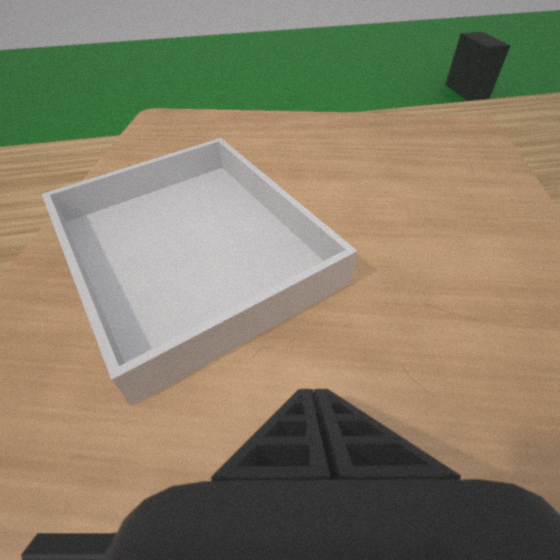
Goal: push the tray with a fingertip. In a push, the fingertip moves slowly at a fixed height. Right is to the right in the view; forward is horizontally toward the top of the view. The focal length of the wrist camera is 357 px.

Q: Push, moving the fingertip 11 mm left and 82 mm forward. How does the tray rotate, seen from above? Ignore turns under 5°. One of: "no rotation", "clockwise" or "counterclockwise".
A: counterclockwise

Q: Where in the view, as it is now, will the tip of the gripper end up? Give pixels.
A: [282, 255]

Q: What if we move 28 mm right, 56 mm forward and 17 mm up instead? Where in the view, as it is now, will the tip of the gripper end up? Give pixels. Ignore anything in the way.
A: [370, 266]

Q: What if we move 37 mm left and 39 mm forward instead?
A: [225, 322]
